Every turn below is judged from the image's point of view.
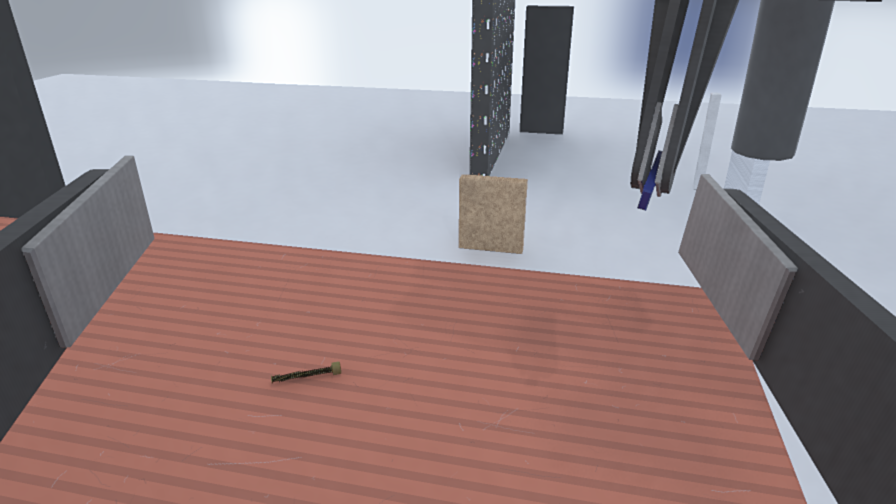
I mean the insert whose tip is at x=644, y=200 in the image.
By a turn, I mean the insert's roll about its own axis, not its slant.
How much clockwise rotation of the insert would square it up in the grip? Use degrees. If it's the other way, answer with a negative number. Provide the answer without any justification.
-9
